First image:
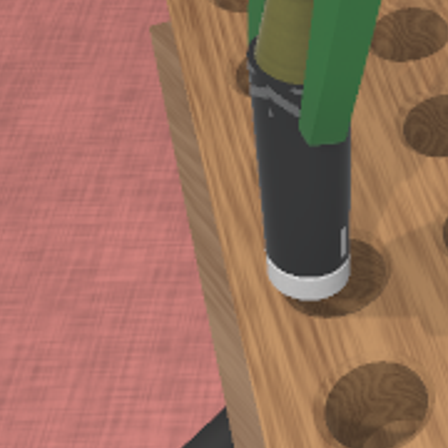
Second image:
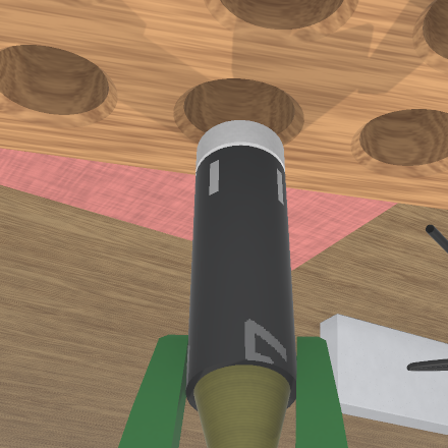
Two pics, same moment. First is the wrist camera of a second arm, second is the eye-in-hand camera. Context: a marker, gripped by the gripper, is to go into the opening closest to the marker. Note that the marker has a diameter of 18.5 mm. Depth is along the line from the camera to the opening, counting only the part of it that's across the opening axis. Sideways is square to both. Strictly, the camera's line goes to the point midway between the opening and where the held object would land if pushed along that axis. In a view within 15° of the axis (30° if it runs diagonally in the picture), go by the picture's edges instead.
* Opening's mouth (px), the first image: (335, 271)
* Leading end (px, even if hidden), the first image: (309, 272)
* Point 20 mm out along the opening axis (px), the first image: (310, 217)
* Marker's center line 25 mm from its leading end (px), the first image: (305, 195)
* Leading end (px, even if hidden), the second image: (240, 150)
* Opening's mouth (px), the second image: (239, 118)
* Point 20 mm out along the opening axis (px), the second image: (234, 201)
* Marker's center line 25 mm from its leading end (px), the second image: (241, 236)
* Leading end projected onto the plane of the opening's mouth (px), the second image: (241, 134)
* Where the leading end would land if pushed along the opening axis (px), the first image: (314, 283)
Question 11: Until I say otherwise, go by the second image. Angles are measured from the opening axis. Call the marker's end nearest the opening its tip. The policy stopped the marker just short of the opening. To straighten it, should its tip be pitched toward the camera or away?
Its tip should be pitched toward the camera.
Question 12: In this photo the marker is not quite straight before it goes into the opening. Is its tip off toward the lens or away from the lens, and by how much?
Away from the lens, 16°
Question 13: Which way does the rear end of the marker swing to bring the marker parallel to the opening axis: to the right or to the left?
Left
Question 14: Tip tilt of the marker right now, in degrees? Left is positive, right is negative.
+2°
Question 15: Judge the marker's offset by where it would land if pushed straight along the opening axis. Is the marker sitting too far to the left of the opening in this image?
No
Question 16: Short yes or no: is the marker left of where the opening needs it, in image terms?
No
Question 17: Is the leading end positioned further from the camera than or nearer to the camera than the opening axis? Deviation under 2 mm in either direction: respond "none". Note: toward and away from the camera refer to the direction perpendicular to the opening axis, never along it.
Further
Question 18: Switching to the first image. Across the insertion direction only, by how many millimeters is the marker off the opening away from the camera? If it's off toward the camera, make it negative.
-0.8 mm
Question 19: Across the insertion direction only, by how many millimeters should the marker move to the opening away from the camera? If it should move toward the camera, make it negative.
+0.8 mm
